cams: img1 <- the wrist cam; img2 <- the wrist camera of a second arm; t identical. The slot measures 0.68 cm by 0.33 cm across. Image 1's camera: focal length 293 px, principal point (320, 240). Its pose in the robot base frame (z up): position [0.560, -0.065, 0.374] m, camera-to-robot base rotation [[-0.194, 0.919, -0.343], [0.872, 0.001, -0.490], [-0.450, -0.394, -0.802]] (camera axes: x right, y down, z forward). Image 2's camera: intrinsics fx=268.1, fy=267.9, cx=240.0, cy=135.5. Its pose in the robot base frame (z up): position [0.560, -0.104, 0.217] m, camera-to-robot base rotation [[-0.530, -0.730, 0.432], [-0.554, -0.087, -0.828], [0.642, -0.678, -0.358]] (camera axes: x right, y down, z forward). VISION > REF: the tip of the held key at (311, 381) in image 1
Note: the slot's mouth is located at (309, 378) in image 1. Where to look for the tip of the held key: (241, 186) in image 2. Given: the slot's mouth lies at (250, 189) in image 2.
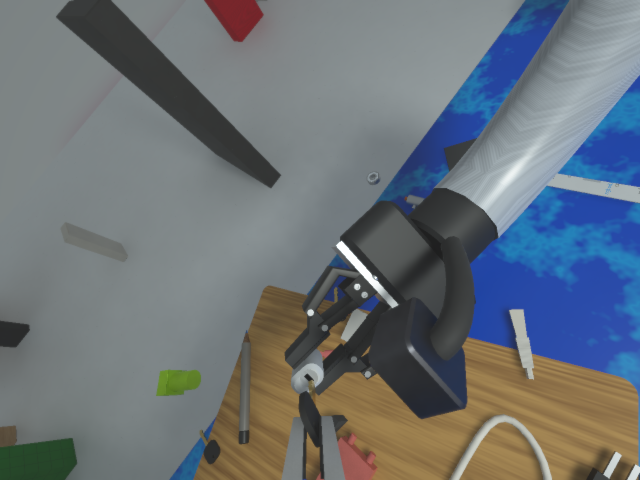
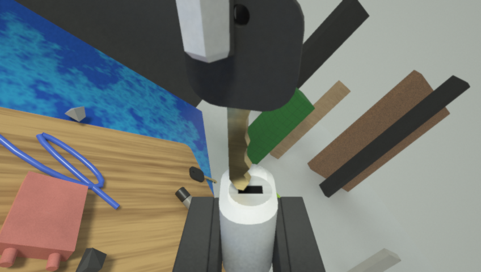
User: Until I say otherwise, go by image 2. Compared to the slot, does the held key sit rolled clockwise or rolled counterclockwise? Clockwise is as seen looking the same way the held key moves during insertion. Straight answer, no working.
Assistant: Clockwise

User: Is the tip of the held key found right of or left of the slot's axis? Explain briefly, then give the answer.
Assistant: Tip at (241, 186), slot at (250, 189)
Gap along the axis ≈ 1.2 mm
Pushed straight in, it lands at (241, 189)
Its miss has a component of 9.0 px left
Scale that way ≈ 3.62 px/mm
Offset = 9.0 / 3.62 = 2.5 mm
=> Left

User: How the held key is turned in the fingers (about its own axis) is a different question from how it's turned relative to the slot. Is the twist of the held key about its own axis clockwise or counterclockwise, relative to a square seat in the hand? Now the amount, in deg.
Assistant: 26° counterclockwise

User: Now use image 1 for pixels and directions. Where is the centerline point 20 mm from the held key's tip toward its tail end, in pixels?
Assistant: (311, 399)

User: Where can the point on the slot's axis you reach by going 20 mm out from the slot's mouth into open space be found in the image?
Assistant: (308, 395)

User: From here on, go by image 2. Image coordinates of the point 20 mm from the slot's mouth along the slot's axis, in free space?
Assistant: (252, 127)

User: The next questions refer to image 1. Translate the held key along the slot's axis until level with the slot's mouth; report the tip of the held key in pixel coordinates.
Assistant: (311, 381)
